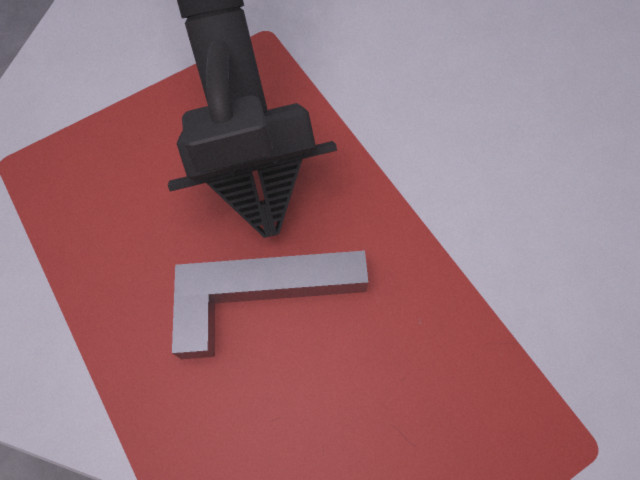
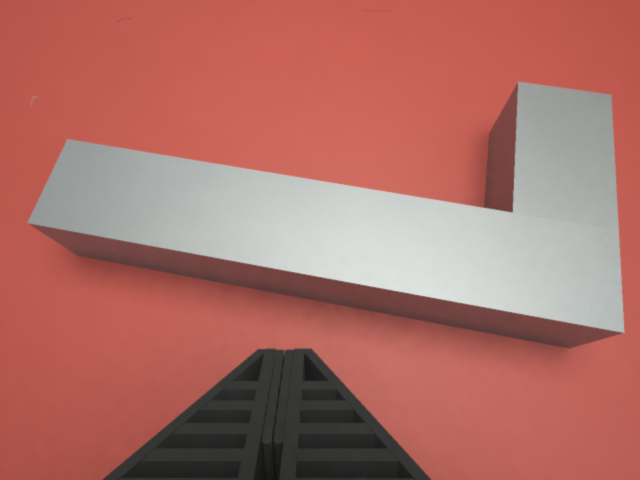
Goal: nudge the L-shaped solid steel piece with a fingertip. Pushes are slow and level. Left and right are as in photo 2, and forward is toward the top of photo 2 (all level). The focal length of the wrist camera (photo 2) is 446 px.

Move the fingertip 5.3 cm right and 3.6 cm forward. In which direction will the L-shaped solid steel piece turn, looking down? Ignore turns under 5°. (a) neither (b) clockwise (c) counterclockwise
c
